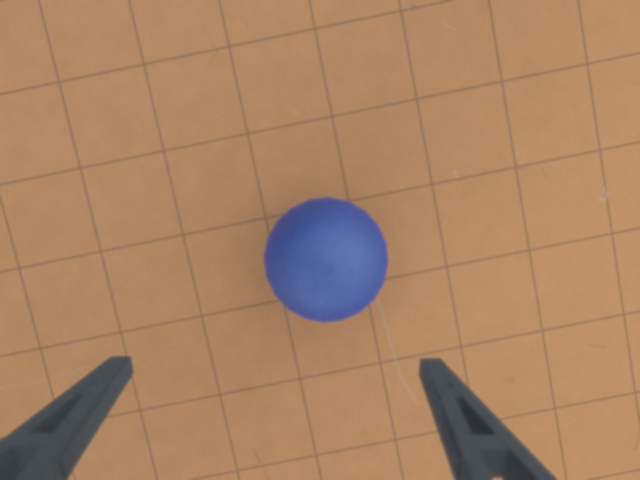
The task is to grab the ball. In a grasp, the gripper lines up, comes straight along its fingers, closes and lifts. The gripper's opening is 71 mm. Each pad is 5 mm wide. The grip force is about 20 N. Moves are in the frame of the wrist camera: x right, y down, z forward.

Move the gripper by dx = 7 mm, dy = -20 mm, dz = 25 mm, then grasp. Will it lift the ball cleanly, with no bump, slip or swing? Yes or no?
Yes
